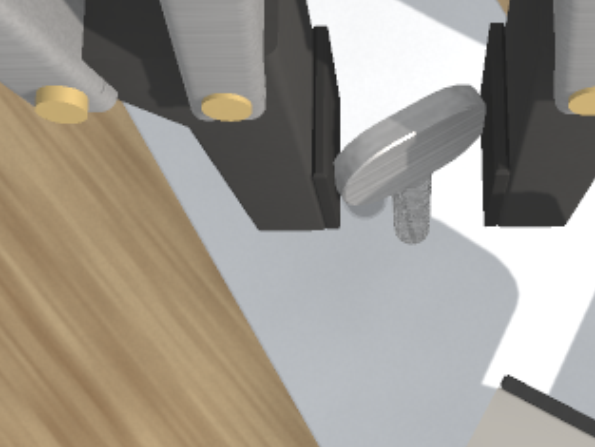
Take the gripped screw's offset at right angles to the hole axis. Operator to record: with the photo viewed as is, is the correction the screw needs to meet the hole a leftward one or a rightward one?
Leftward
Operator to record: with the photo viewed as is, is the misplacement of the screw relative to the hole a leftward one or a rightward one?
Rightward
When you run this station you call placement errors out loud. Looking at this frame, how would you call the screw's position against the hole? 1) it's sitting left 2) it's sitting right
2
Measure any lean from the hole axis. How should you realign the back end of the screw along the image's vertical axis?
Tilt it down
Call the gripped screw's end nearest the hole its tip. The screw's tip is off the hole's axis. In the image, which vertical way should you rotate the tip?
Up
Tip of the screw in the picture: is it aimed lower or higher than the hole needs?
lower
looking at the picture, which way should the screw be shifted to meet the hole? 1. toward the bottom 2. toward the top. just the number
2
